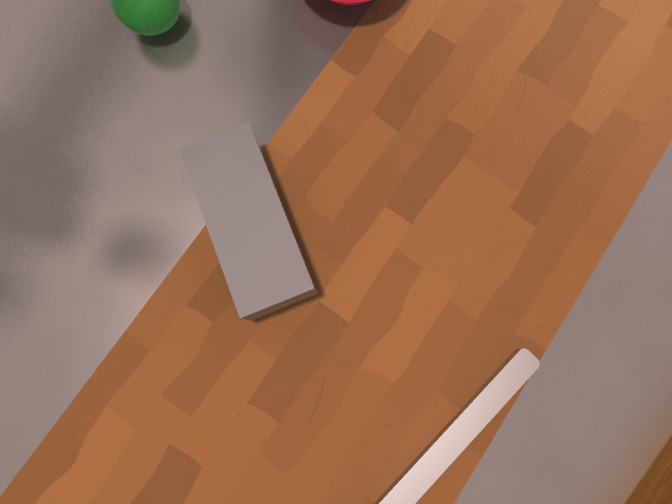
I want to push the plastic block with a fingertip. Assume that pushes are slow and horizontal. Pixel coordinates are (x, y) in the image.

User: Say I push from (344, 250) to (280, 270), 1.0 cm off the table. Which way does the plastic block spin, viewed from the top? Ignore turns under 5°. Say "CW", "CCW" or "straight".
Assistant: CW

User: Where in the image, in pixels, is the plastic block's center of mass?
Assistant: (250, 223)

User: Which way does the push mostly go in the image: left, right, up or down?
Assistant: left
